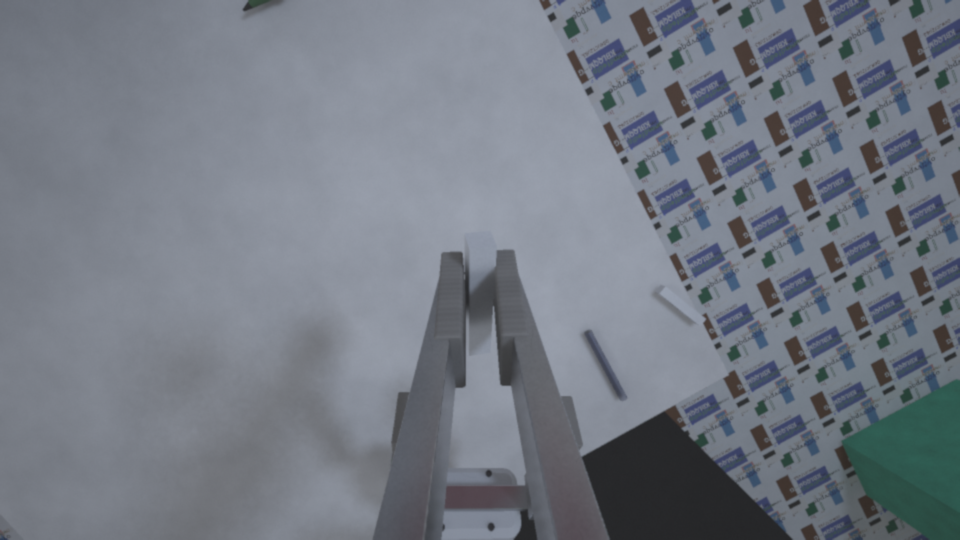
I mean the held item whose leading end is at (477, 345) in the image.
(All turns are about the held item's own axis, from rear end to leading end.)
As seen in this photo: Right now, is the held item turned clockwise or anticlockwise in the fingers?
Anticlockwise

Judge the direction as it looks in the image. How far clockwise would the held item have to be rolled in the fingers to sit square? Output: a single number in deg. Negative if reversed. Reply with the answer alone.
10
